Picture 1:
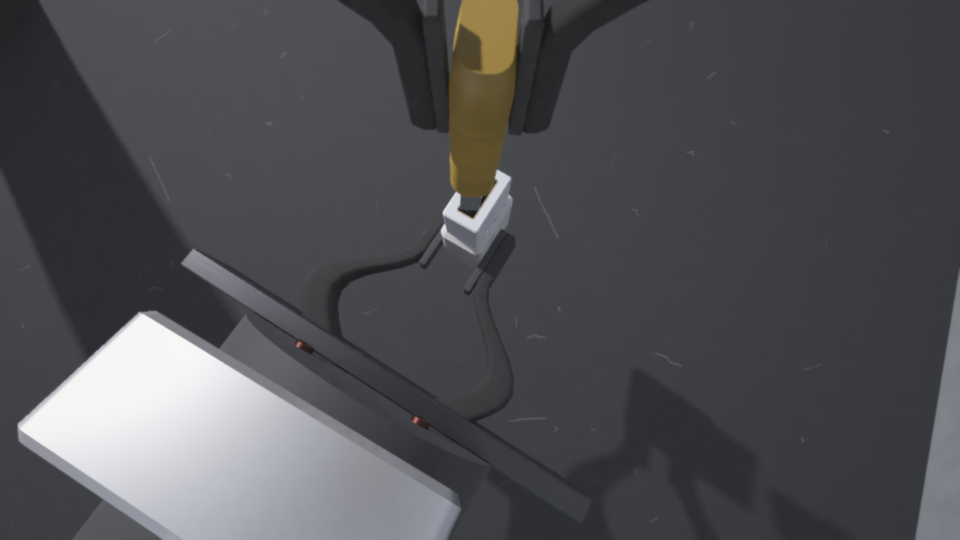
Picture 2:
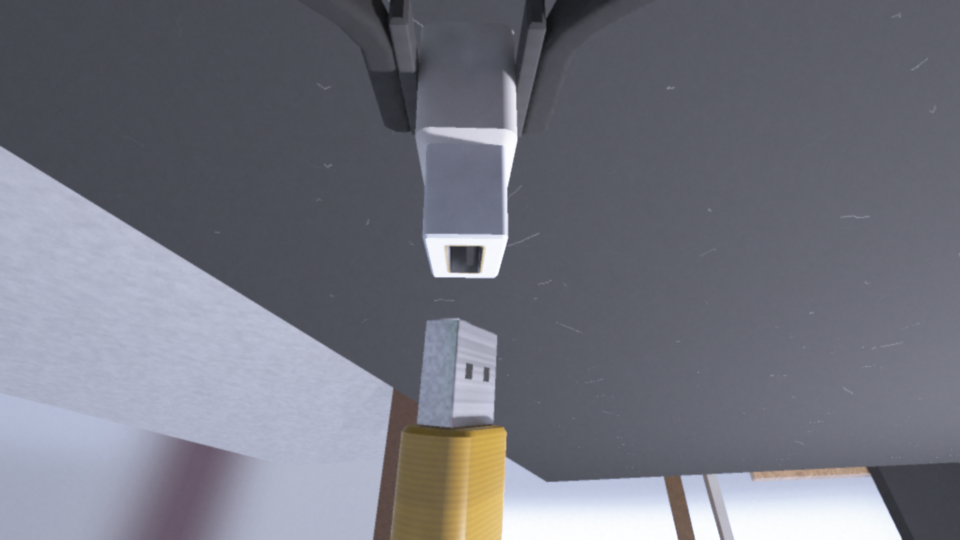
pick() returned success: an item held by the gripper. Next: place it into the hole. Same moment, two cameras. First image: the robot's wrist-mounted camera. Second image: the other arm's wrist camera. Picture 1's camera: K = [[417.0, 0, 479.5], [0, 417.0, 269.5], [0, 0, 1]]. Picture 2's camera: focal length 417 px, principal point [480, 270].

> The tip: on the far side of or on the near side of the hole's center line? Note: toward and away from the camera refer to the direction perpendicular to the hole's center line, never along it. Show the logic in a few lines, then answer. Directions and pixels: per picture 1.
Picture 1: tip at [471, 186], hole at [477, 195]
Picture 2: tip at [464, 327], hole at [464, 260]
Let g be the gap along the axis, d the offset away from picture 1's camera, and s the offset to the right in picture 1
s ≈ -1.4 mm
In picture 1 it looks 2.1 mm out along the axis: 0.41 g + 0.91 d + 0.01 s = 2.1
In picture 2 it looks 8.6 mm out along the axis: 0.95 g + 0.27 d + 0.16 s = 8.6
Solving: g = 9.9 mm, d = -2.1 mm
So: Near side

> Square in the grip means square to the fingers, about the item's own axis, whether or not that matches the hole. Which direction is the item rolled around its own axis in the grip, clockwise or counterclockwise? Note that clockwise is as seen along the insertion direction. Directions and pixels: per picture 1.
Clockwise

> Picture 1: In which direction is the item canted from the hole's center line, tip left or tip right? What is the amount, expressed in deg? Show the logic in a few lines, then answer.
Tip at [471, 186]
30 mm back along its center line: [479, 109]
If it were straight, that would be at [470, 105]
The difference has a component of 9.0 px right
At about 6.16 px/mm, that's 9.0 / 6.16 = 1.5 mm
Its tail end leans asin(1.5 / 30) = 3° that way, so its tip points left
So: Left, 3°

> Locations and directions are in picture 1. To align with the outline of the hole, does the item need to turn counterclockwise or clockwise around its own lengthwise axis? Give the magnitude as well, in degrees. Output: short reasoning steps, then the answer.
Across its tip, its midline runs from [462, 185] to [481, 187]
Matched to the hole, that would run from [463, 181] to [480, 191]
So it's rolled about 26° counterclockwise
So: Clockwise, 26°

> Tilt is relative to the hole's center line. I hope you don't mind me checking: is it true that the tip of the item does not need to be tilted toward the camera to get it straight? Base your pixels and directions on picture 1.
No

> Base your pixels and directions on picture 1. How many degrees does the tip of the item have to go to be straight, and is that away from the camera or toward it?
2°, toward the camera
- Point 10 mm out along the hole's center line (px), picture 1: [477, 177]
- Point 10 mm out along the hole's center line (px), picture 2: [464, 331]
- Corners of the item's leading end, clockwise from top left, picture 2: [425, 318], [459, 317], [497, 334], [468, 334]
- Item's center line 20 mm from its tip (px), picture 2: [453, 500]
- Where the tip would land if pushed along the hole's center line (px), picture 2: [465, 254]
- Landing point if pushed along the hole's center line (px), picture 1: [472, 203]

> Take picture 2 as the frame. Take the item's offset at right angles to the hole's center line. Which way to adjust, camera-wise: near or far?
Far.
